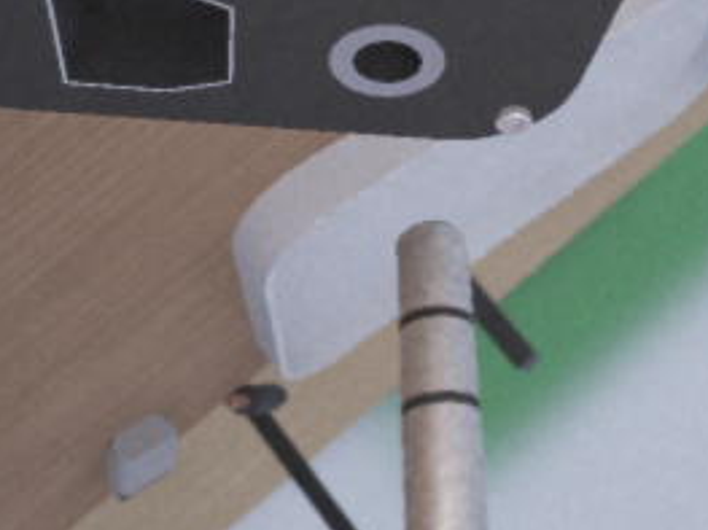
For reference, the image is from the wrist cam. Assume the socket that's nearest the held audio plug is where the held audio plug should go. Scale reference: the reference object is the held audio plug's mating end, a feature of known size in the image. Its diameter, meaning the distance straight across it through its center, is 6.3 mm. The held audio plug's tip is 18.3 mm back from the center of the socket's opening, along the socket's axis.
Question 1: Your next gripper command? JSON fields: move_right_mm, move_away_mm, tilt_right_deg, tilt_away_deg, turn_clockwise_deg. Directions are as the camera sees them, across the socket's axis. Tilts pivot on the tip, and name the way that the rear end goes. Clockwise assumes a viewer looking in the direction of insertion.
{"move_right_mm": -3.3, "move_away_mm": -1.8, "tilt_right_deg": 0, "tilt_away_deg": 3, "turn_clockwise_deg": 0}
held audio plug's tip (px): [431, 232]
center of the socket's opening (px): [387, 62]
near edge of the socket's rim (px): [386, 40]
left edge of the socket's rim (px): [352, 62]
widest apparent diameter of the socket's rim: 69 px
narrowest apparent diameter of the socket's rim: 42 px
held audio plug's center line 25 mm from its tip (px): [445, 511]
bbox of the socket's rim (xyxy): [352, 40, 422, 82]
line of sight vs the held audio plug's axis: 59°
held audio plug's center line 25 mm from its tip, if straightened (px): [446, 515]
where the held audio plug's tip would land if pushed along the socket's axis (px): [422, 72]
